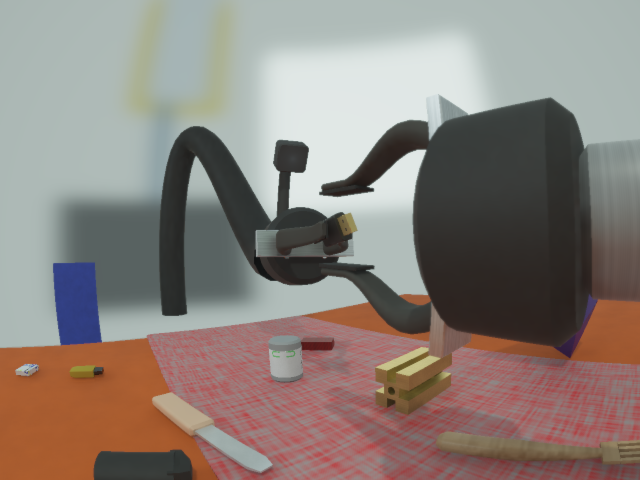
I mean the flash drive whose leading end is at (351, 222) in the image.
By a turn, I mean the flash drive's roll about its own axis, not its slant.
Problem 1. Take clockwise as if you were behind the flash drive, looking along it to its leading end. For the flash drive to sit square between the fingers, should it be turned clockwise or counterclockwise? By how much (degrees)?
counterclockwise, 19.5 degrees
